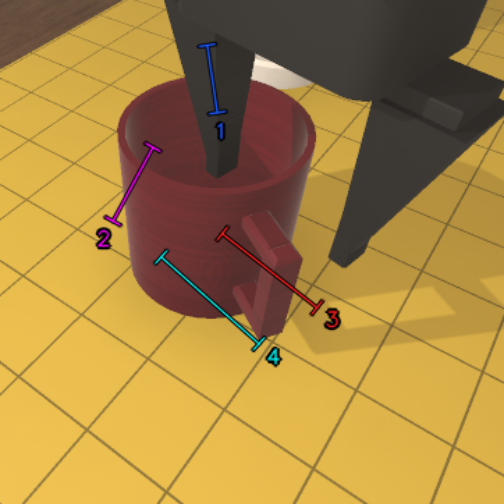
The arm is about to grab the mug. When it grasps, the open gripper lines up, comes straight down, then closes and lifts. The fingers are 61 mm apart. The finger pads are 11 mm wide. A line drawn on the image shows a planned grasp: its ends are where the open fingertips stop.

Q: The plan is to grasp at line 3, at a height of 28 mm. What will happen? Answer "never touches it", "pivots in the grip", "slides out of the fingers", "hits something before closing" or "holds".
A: holds
